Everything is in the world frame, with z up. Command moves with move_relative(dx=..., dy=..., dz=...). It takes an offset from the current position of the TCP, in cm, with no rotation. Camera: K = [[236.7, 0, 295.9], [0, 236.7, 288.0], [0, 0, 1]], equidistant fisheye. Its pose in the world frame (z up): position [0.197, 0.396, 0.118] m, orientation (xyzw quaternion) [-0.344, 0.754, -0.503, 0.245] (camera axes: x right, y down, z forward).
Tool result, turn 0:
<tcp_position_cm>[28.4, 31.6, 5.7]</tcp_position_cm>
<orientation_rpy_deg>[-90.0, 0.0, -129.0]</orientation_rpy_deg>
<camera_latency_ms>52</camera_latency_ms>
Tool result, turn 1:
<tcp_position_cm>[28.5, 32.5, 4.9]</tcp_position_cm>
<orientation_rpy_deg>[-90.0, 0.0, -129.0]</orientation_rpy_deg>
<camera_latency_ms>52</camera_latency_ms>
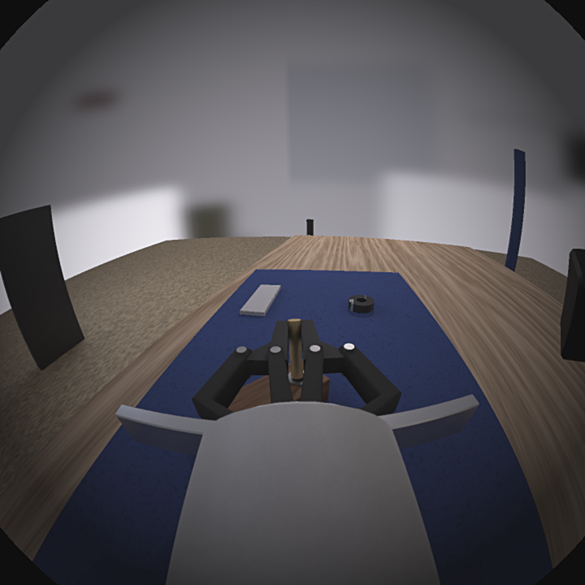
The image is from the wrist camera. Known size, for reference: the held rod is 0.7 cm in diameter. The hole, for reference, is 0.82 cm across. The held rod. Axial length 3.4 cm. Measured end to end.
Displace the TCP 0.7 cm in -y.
move_relative(dx=0.0, dy=-0.7, dz=0.0)
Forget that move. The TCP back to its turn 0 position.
move_relative(dx=-0.1, dy=-0.9, dz=0.8)
